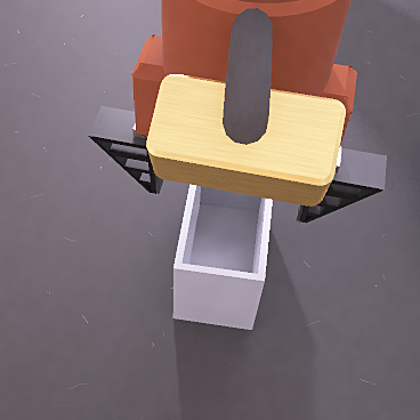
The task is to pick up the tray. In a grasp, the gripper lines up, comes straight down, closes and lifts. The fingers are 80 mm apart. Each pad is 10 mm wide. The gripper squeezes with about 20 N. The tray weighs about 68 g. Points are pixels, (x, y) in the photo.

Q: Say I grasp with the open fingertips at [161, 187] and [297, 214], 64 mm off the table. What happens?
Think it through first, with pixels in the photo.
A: Way in: clear.
Between the pads: nothing. They close 5 mm short of it.
Answer: The fingers miss it, and close on air.
